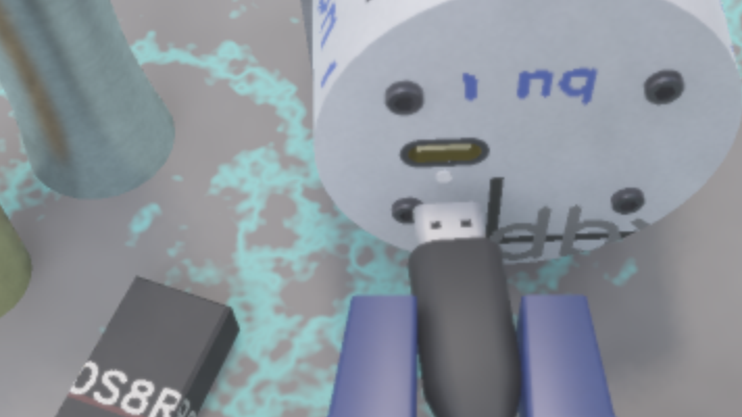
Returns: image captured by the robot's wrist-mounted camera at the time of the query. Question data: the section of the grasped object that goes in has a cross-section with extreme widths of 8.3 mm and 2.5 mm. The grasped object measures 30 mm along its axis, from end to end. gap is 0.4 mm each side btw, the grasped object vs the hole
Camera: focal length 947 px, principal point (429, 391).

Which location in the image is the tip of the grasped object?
(446, 207)
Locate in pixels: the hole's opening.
(444, 152)
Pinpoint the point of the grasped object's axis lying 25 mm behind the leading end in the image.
(474, 393)
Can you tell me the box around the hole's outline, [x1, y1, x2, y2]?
[408, 143, 480, 162]
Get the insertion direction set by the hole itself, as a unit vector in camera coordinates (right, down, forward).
[-0.05, -0.91, 0.42]
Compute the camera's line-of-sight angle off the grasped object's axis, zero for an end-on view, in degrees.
55°
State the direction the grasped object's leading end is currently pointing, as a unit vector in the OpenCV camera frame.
[-0.11, -0.90, 0.41]
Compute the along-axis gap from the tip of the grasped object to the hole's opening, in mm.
6 mm
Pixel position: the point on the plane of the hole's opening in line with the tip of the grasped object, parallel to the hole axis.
(443, 165)
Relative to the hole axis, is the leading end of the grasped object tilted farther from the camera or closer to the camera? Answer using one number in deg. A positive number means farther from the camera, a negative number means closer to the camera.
0
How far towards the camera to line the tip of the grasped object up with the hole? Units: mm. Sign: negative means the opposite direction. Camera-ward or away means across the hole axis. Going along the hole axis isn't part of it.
2
